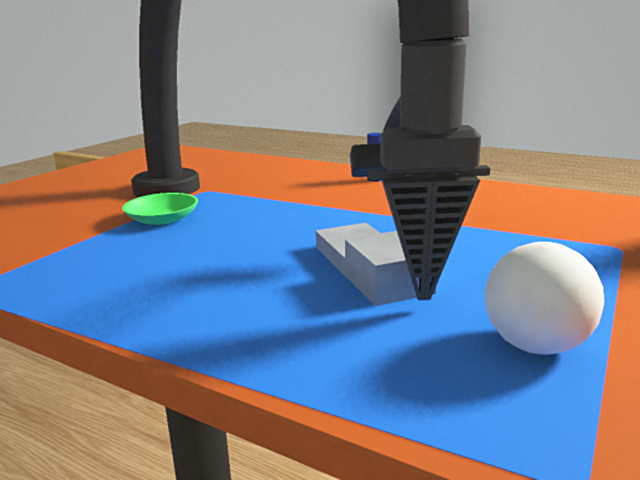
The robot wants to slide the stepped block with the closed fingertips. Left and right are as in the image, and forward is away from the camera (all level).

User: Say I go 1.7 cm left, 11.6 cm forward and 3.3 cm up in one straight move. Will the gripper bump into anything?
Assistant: Yes
